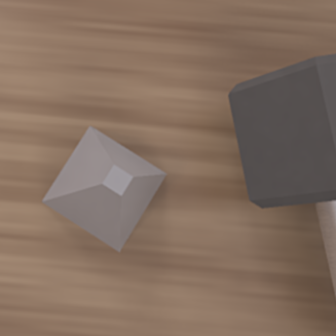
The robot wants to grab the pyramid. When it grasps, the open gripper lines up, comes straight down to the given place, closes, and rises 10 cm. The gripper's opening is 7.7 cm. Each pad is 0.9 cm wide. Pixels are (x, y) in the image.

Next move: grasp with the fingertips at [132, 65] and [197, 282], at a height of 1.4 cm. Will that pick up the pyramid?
No.
